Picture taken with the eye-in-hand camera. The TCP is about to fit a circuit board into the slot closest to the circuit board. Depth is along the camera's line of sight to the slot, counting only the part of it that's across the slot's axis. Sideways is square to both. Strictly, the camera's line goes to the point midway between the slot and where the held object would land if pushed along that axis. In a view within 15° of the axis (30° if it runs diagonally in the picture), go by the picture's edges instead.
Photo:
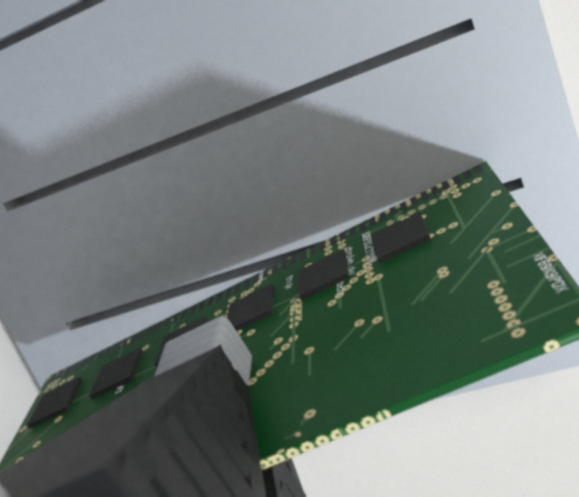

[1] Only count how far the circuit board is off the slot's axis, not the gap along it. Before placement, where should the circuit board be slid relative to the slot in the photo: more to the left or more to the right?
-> It should be slid more to the right.

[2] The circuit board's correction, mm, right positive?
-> 2.1 mm

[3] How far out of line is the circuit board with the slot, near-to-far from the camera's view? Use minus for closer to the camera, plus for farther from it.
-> +3.3 mm

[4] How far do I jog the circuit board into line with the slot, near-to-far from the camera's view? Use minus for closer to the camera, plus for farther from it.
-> -3.3 mm

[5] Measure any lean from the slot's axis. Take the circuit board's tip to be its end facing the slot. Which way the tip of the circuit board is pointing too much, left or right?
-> It points too much to the left.

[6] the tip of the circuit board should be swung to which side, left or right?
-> right

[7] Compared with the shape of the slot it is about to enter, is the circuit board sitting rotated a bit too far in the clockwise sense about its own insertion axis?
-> No

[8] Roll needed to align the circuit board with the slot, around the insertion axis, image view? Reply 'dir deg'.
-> cw 7

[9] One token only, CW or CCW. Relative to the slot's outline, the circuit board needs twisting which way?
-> CW
